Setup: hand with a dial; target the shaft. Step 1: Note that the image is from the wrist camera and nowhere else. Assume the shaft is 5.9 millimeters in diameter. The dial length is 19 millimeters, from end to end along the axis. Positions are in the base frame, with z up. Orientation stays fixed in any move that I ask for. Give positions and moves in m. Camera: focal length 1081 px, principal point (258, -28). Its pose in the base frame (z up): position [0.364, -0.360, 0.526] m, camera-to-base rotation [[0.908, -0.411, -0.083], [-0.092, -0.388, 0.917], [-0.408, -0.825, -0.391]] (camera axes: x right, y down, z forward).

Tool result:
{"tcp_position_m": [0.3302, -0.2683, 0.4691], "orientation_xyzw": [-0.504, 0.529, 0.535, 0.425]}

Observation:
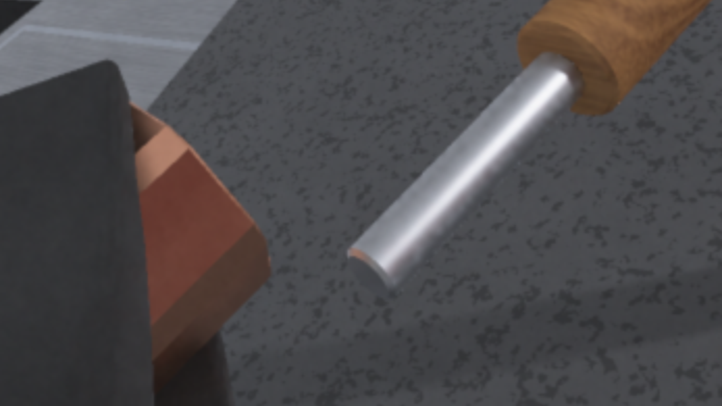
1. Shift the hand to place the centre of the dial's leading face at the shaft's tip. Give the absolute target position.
[0.3428, -0.2795, 0.4596]
